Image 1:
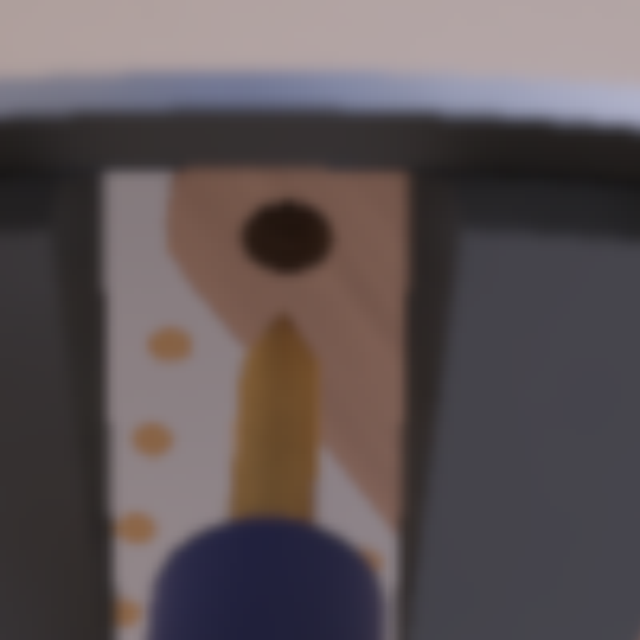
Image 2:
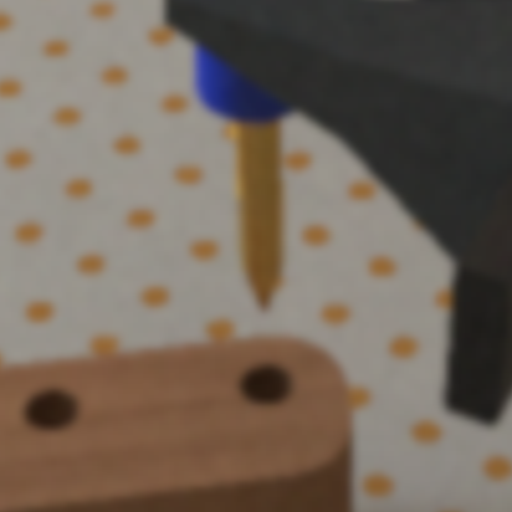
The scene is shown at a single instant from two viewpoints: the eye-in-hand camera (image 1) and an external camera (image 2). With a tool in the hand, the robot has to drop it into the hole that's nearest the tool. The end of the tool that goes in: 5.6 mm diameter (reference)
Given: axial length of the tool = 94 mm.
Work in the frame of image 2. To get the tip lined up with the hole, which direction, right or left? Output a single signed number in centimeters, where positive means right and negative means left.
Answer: 0.0
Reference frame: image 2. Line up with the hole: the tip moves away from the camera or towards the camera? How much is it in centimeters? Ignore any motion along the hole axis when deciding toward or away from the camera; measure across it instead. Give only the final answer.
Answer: 0.0 cm
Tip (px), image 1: (283, 316)
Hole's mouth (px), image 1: (287, 237)
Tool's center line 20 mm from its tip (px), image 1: (275, 458)
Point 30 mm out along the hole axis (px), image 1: (276, 433)
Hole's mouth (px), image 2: (266, 384)
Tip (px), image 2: (264, 309)
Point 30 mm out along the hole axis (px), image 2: (260, 210)
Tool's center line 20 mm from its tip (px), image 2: (259, 190)
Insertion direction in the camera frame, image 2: [0.00, 0.77, 0.64]
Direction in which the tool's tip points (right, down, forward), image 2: [0.00, 0.77, 0.64]
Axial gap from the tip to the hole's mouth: 1.3 cm
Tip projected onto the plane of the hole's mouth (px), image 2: (267, 384)
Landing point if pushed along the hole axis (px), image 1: (287, 237)
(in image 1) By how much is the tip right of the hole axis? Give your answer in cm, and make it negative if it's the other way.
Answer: 0.0
